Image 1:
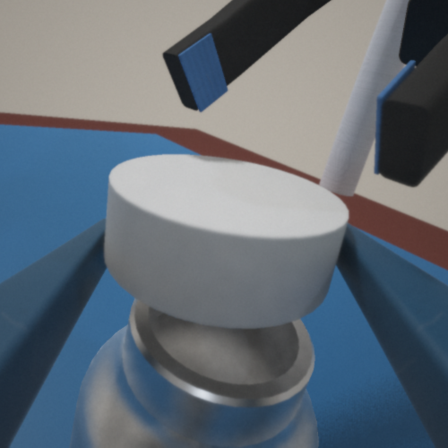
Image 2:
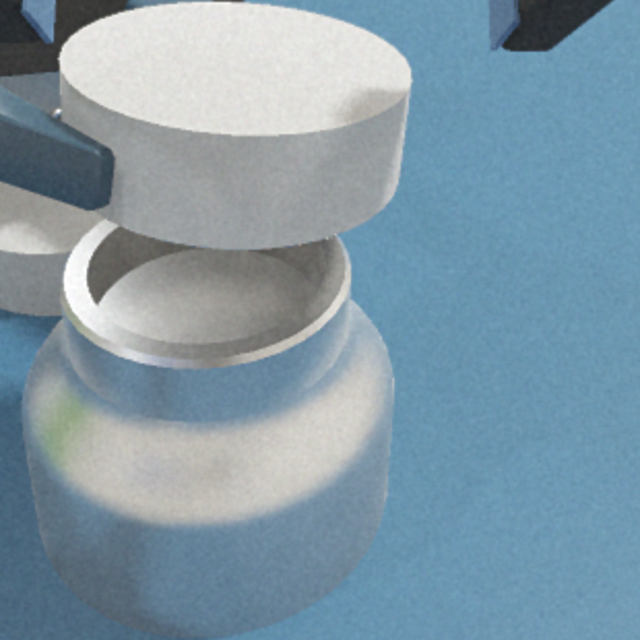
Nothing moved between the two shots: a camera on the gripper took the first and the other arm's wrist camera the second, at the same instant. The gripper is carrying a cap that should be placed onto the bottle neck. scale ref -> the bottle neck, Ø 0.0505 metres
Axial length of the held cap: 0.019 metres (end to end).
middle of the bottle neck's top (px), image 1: [224, 319]
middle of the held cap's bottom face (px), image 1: [218, 253]
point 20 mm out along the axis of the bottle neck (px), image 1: [243, 254]
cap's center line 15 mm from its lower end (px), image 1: [227, 198]
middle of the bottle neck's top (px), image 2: [207, 263]
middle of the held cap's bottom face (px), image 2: [235, 160]
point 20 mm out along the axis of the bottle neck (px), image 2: [203, 166]
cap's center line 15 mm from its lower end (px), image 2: [239, 80]
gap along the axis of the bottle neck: 19 mm
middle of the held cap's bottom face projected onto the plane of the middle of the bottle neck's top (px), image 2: [237, 249]
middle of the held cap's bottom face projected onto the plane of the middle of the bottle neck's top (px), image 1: [202, 312]
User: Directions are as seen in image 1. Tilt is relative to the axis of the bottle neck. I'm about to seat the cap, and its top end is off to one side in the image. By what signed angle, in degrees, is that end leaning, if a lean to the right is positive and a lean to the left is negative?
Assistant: -5°
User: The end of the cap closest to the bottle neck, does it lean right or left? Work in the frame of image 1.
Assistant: It leans right.
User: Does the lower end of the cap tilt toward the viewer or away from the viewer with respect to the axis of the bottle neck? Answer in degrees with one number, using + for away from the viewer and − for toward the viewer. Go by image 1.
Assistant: 1
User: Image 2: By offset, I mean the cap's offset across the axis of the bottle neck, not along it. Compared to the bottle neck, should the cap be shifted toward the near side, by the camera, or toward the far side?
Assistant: Toward the near side, 4 mm.
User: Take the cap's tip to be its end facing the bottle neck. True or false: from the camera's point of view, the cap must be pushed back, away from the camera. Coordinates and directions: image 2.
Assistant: False
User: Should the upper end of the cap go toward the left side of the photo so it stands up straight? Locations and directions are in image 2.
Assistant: Yes
